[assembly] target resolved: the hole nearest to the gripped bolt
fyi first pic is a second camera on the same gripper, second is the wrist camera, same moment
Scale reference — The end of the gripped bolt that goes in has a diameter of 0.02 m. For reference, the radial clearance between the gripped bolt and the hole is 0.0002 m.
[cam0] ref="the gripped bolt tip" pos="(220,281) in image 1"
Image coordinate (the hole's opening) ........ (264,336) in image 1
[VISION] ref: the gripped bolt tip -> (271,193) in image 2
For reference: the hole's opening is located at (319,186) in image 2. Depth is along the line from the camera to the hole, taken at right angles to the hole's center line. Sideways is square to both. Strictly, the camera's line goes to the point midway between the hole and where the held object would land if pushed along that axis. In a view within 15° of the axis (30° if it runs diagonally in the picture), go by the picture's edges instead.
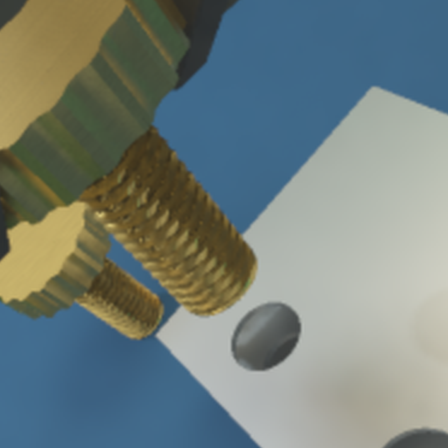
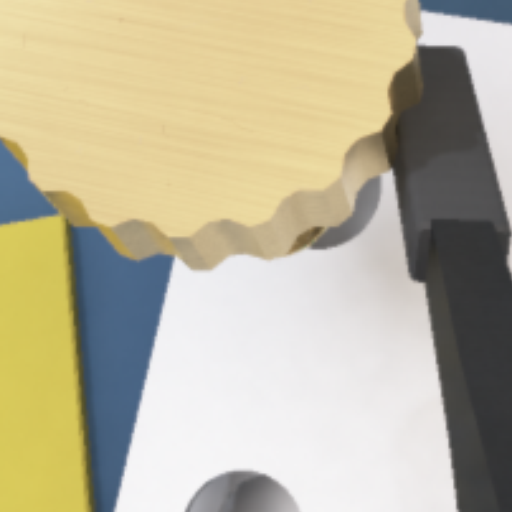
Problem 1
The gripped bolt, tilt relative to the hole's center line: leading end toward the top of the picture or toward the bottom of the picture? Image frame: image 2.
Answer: Down

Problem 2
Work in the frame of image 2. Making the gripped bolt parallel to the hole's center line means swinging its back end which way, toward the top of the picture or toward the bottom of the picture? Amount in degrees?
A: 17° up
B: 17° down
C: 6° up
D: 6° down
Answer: D

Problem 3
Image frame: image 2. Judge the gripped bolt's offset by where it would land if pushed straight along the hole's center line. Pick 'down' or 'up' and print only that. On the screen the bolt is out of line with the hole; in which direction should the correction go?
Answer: up

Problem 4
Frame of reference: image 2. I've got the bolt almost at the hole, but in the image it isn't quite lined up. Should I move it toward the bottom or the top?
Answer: top

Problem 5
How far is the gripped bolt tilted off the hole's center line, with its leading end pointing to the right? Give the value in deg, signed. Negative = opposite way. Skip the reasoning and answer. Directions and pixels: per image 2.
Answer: -6

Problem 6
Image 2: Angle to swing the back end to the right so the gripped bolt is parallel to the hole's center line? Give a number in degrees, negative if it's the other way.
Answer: -6
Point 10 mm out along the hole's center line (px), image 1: (247,321)
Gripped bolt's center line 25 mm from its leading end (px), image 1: (157,211)
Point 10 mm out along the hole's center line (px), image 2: (305,175)
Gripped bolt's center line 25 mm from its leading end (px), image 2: (245,136)
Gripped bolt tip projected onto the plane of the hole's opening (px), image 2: (325,232)
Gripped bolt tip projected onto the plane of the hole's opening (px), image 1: (287,343)

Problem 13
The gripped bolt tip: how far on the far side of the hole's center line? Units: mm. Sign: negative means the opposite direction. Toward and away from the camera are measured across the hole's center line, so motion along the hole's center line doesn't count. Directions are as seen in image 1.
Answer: -7.1
